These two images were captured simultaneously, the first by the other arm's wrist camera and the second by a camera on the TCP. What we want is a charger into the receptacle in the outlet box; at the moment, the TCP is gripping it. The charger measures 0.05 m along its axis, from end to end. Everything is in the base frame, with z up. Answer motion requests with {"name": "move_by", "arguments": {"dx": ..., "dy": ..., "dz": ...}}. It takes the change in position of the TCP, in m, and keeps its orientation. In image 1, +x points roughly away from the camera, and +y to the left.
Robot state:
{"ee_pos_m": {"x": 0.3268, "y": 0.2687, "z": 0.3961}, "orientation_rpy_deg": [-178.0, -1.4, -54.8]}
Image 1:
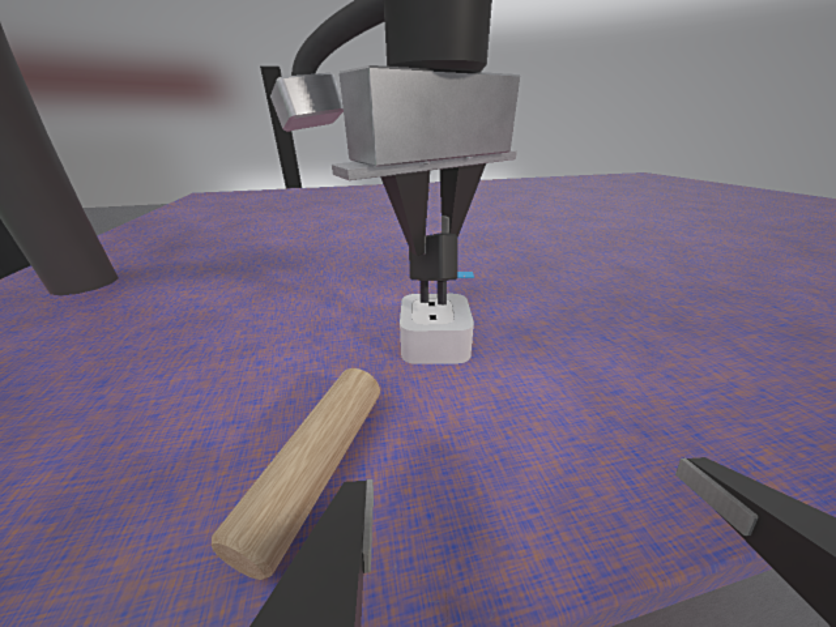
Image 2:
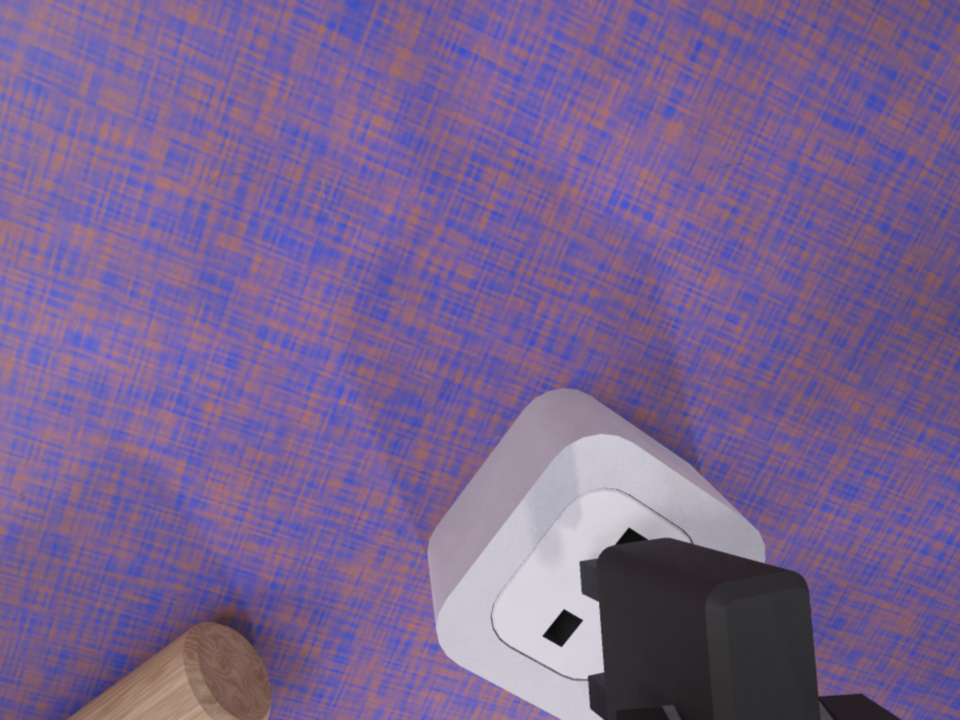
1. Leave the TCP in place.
{"name": "move_by", "arguments": {"dx": 0.0000, "dy": 0.0000, "dz": 0.0000}}

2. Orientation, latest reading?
[-178.0, -1.4, -54.8]
